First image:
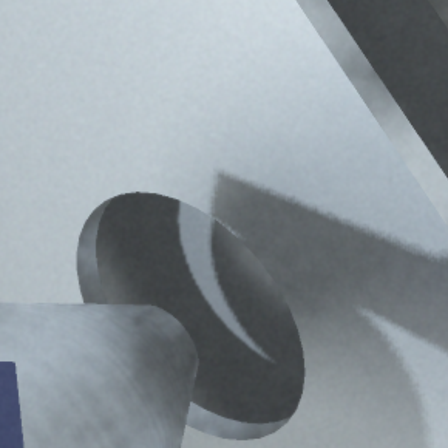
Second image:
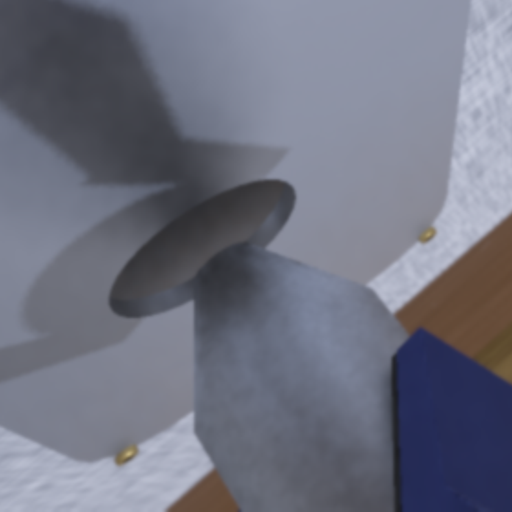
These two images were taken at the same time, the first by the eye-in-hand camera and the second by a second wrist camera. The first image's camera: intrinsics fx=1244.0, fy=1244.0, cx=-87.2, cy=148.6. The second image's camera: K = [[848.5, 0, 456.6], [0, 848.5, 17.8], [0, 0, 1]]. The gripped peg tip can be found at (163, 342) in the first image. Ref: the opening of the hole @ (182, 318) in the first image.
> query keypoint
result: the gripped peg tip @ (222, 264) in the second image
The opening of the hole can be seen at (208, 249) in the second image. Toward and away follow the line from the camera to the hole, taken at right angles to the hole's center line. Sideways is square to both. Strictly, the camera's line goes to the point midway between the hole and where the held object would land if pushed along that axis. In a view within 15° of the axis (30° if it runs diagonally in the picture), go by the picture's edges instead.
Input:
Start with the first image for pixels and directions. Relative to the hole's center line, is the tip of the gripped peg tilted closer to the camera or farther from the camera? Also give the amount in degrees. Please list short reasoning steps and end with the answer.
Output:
If it were straight, the gripped peg would be seen about 53° from end-on
It's seen about 55° from end-on
Its back end leans 55 - 53 = 2° farther from the camera, so its tip points closer to the camera
Answer: 2° closer
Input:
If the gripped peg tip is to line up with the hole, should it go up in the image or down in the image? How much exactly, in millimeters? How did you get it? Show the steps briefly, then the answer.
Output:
Tip at (163, 342), hole at (182, 318)
Gap along the axis ≈ 3.7 mm
Pushed straight in, it lands at (184, 326)
Its miss has a component of 8.2 px down in the image
Scale that way ≈ 9.16 px/mm
Offset = 8.2 / 9.16 = 0.9 mm
Answer: 0.9 mm up
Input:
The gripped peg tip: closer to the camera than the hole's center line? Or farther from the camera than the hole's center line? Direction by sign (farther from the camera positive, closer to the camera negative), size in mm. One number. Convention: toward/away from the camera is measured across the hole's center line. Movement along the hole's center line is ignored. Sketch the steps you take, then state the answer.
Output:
The first image: tip at (163, 342), hole at (182, 318)
The second image: tip at (222, 264), hole at (208, 249)
Let g be the gap along the axis, d the offset away from the first image's camera, and s the offset downward in the first image
s ≈ 0.9 mm
In the first image it looks 3.3 mm out along the axis: 0.78 g + 0.63 d = 3.3
In the second image it looks 0.5 mm across the axis (right is positive): 0.99 d - 0.15 s = 0.5
Solving: g = 3.7 mm, d = 0.6 mm
Answer: 0.6
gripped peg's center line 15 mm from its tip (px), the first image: (71, 414)
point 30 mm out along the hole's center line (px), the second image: (315, 417)
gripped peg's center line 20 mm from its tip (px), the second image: (297, 371)
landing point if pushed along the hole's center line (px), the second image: (210, 245)
